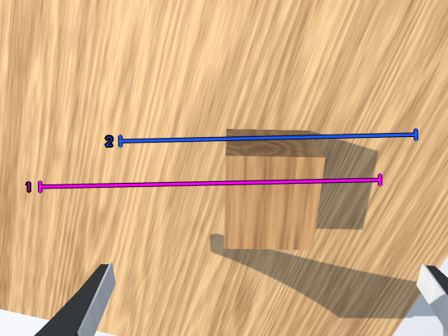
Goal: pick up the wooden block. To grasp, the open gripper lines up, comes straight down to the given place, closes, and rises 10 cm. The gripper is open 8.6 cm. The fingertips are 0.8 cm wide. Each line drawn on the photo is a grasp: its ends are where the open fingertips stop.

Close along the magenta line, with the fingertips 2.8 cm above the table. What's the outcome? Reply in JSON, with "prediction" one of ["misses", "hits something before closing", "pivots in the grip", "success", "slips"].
{"prediction": "misses"}
